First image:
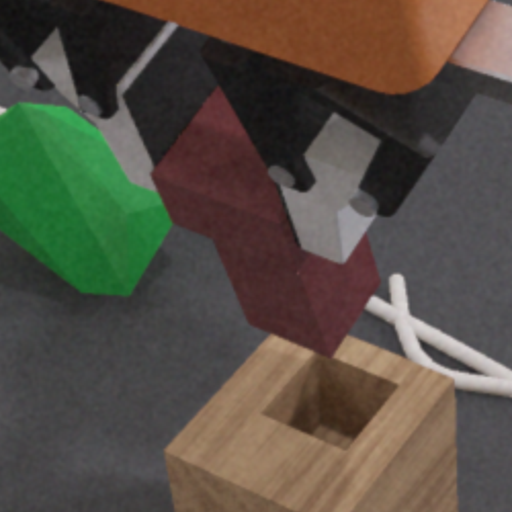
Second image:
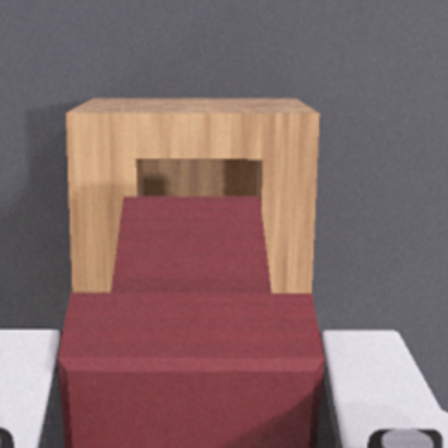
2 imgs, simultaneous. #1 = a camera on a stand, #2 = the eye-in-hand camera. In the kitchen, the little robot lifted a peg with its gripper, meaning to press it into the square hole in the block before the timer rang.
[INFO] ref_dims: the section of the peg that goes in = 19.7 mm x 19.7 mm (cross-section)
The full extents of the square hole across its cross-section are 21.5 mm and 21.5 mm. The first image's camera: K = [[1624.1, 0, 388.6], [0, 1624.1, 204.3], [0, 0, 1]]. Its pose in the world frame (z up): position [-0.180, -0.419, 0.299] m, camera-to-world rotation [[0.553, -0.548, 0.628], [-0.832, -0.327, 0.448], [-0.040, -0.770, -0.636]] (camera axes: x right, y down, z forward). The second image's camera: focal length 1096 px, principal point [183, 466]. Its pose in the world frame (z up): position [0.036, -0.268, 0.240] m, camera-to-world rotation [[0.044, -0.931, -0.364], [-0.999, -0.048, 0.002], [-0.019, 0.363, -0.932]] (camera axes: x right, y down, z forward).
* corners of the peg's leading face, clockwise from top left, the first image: [299, 250], [381, 282], [331, 359], [248, 324]
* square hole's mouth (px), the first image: [330, 399]
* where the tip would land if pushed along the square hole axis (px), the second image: [193, 229]
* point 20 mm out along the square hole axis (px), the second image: [198, 243]
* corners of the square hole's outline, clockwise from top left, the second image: [135, 158], [263, 159], [259, 285], [137, 284]
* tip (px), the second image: [191, 259]
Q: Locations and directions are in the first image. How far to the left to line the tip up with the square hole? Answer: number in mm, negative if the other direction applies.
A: -1.4
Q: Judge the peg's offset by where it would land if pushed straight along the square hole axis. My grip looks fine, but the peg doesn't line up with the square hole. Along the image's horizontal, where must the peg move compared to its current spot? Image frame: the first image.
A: To the right of it.
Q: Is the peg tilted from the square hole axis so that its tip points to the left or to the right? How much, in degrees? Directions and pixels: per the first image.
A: 8° right
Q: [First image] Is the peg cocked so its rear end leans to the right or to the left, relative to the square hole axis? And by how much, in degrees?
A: 8° left
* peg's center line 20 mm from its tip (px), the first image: [294, 246]
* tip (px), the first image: [315, 303]
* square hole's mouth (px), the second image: [198, 223]
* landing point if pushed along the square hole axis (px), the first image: [324, 400]
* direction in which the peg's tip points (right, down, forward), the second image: [0.01, -0.59, 0.81]
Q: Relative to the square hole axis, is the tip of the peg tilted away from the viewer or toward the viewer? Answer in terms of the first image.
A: away
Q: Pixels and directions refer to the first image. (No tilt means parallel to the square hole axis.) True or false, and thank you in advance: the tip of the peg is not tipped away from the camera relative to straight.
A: False
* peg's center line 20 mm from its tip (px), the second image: [191, 324]
